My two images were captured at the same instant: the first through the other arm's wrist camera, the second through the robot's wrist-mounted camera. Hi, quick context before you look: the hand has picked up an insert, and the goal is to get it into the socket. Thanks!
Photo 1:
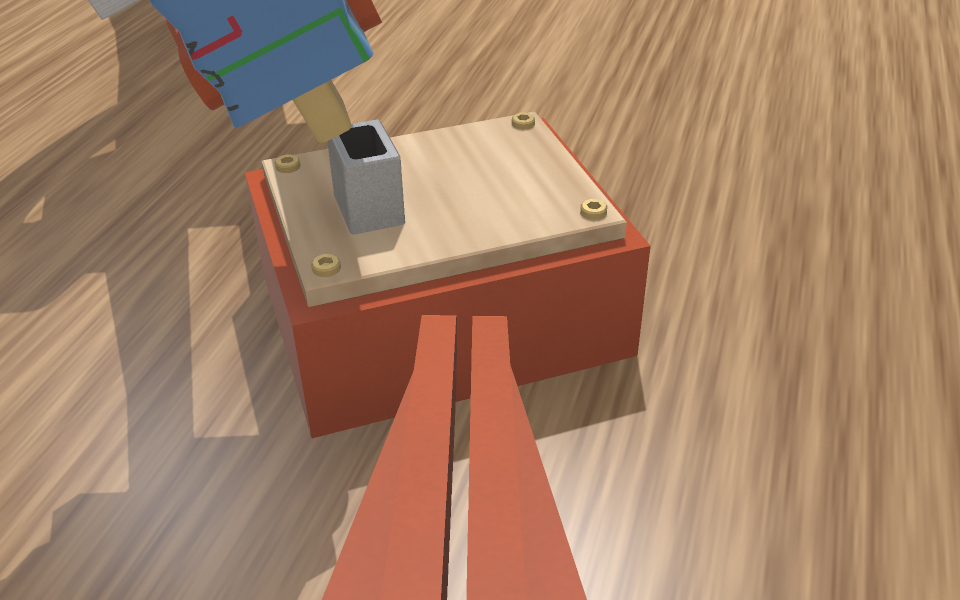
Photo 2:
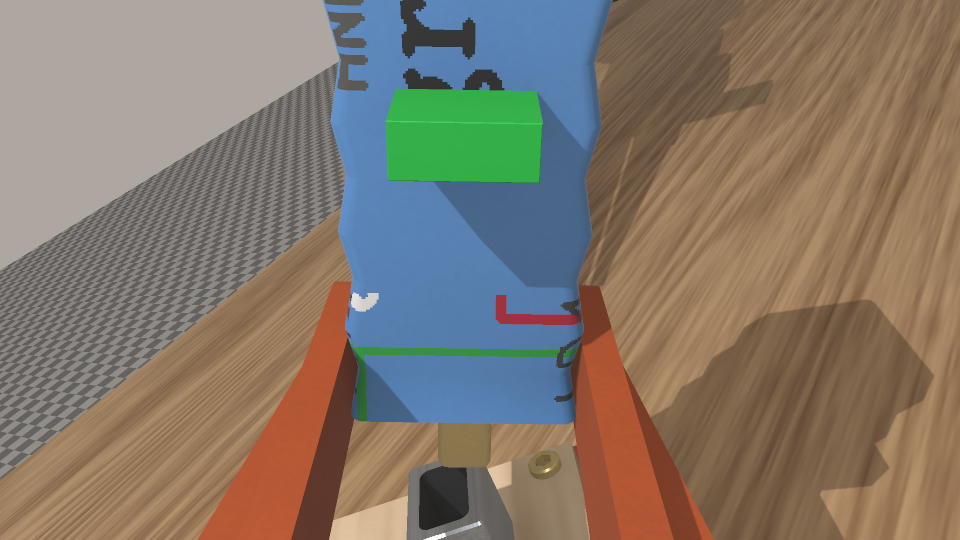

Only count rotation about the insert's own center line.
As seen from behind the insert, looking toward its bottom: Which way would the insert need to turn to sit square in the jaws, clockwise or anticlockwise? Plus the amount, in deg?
0 degrees
